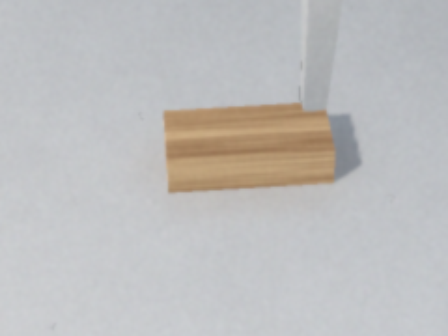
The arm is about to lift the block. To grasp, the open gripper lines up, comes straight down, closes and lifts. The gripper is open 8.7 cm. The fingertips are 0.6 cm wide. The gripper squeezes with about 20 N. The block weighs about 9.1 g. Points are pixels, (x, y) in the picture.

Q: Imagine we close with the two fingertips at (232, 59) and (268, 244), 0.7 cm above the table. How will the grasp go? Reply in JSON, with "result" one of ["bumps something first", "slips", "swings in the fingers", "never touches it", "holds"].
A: {"result": "holds"}
